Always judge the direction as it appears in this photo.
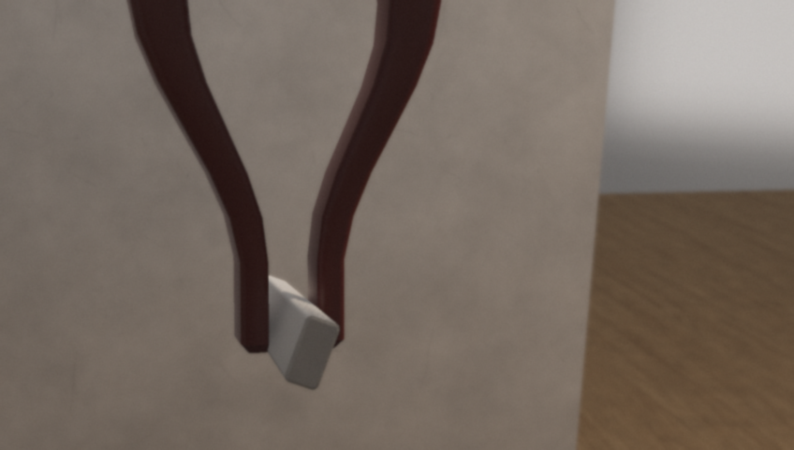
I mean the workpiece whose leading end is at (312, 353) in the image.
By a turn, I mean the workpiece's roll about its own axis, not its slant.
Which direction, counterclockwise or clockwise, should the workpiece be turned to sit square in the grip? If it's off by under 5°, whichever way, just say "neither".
counterclockwise
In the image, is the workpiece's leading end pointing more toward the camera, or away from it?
toward
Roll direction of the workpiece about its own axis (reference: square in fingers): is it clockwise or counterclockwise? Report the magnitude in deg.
clockwise, 22°
